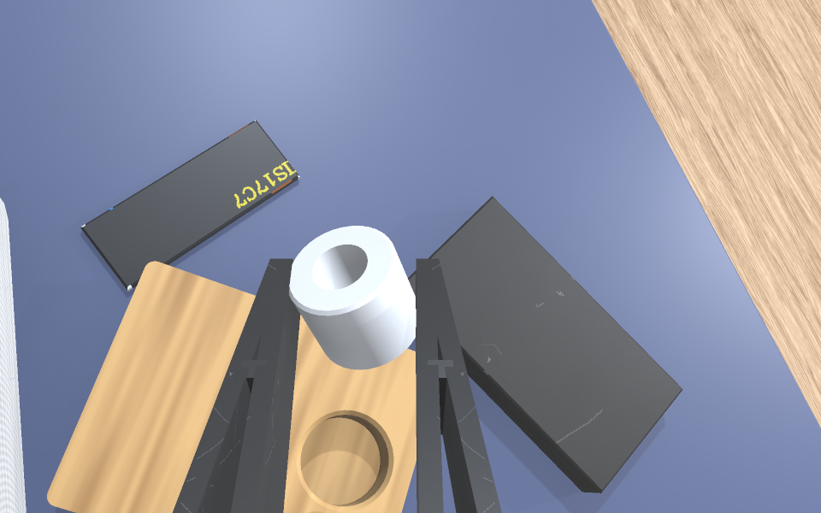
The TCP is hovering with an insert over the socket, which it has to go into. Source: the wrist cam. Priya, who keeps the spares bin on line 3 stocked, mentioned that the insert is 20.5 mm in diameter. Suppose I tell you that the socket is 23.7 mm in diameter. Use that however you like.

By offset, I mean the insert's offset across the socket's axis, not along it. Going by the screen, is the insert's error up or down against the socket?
The error is up on the screen.
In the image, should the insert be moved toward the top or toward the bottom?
Bottom
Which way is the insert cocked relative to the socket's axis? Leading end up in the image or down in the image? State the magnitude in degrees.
24.9° down
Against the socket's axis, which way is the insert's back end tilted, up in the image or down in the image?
Up
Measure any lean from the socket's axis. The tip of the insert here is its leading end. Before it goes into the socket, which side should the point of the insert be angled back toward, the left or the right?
It should be angled back toward the left.
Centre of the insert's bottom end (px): x=369, y=324
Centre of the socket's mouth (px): x=345, y=459
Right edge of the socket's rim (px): x=389, y=460
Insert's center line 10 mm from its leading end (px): x=353, y=293
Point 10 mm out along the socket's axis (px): x=351, y=459
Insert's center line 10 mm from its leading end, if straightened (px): x=379, y=314
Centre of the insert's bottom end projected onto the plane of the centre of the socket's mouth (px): x=327, y=366
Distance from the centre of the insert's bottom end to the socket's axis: 25.1 mm
